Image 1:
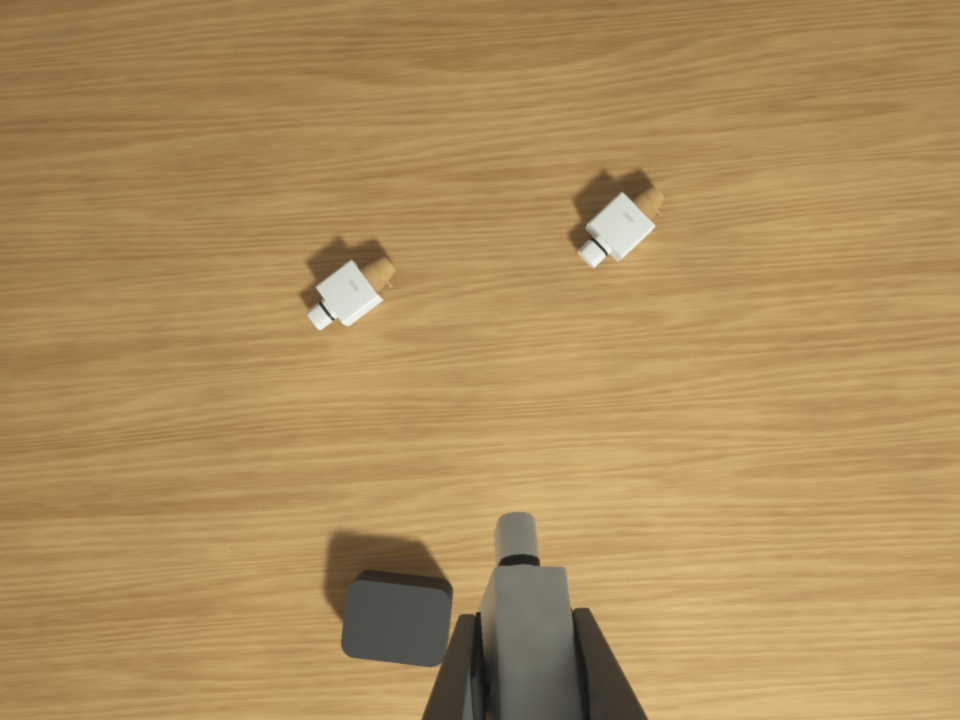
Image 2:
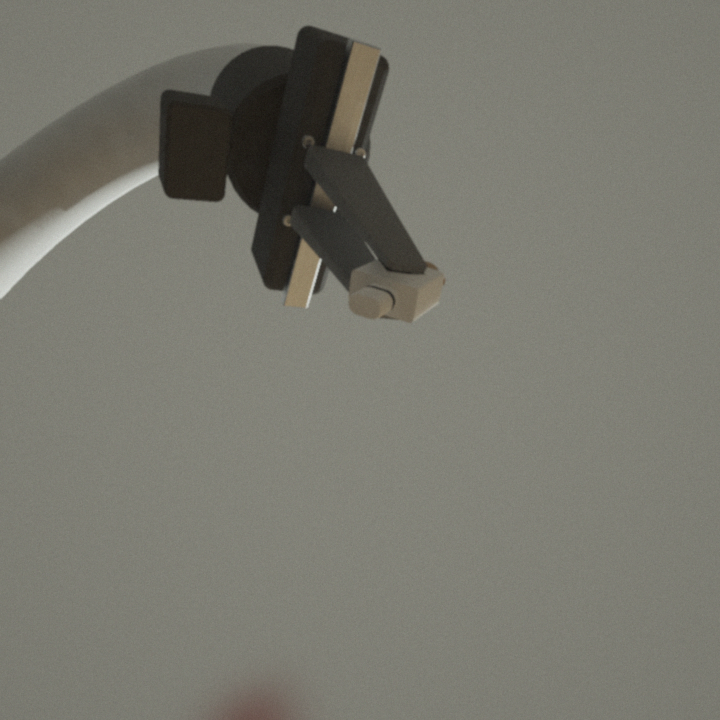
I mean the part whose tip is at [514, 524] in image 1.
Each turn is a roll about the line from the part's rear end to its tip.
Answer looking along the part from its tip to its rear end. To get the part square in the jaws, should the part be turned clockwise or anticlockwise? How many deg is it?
11 degrees clockwise
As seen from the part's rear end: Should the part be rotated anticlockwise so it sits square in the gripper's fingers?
Yes
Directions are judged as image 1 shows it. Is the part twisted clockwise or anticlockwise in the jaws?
Clockwise
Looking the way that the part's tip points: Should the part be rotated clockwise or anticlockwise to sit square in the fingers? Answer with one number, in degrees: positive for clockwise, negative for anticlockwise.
-11
